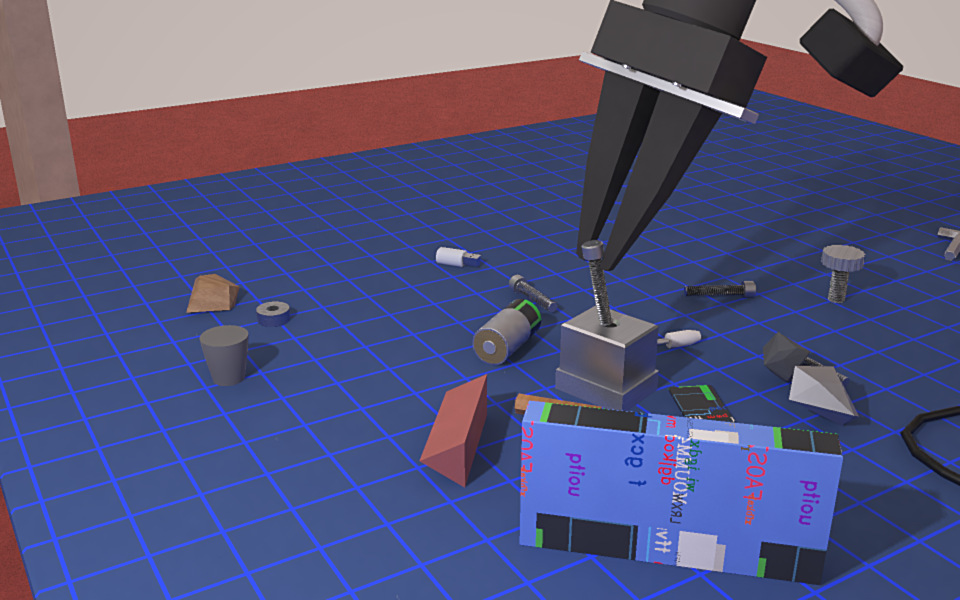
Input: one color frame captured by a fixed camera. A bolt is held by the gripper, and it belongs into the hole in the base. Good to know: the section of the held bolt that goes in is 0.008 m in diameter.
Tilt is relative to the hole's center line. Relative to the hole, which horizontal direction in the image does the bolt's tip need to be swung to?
Left
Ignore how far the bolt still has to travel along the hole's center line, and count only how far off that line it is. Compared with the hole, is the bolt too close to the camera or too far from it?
Too close
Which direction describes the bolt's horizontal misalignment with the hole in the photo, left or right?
Left
